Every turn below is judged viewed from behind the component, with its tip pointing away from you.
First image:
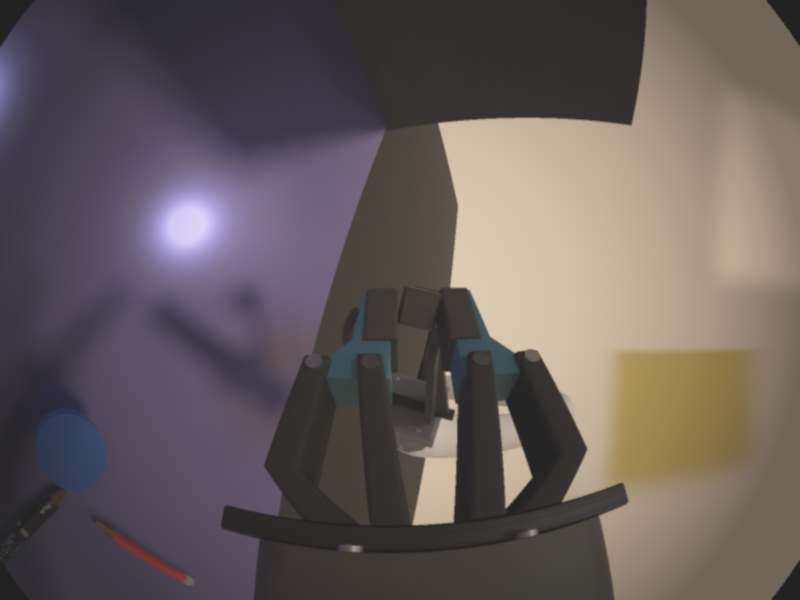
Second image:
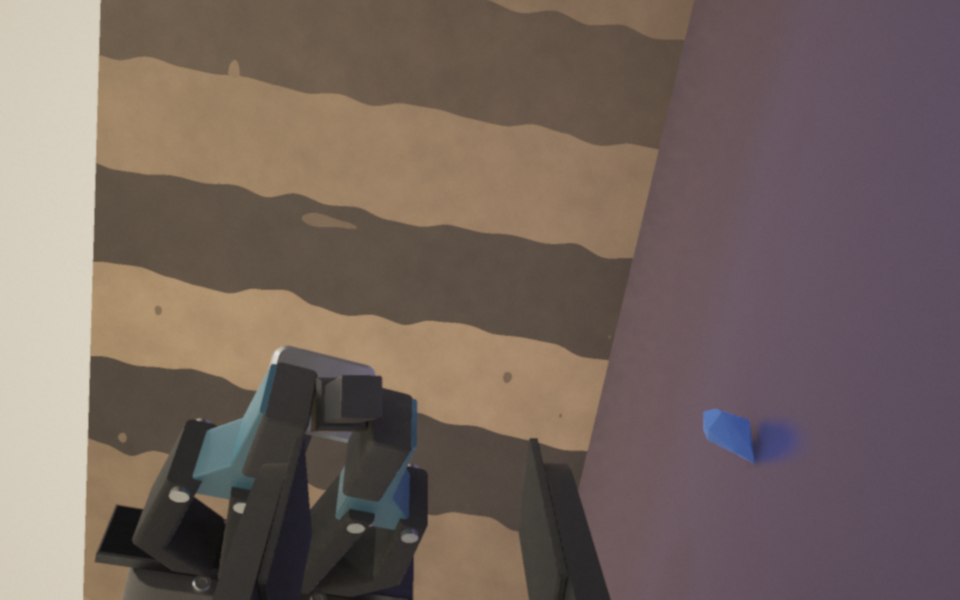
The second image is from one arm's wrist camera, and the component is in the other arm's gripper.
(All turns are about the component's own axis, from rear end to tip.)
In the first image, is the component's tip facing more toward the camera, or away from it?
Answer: Away

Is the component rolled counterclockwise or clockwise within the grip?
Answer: Clockwise

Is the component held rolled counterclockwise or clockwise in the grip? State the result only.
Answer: Clockwise

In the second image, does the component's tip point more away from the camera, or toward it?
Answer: Toward
